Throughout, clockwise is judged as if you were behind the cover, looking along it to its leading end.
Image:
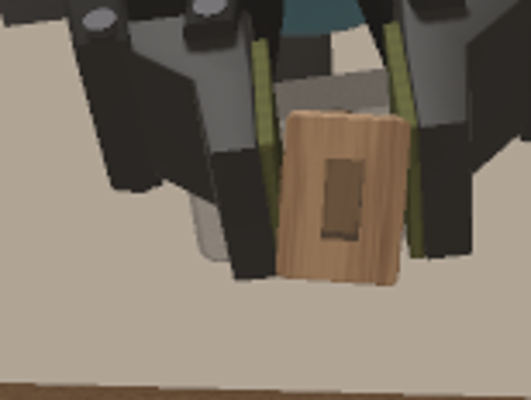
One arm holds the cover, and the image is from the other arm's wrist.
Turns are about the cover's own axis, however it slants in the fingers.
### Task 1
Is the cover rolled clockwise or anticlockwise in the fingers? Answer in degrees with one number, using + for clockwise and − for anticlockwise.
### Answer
-11
